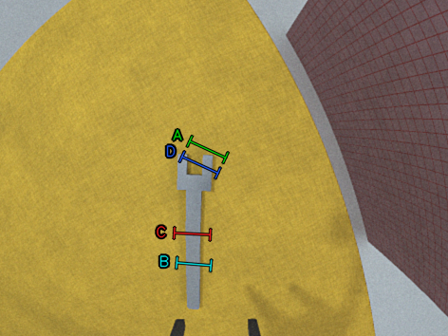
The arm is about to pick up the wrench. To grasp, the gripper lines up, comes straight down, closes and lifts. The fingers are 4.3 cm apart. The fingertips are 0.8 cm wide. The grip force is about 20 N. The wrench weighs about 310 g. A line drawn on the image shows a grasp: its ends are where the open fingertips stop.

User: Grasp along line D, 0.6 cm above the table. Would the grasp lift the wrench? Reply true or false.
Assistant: false
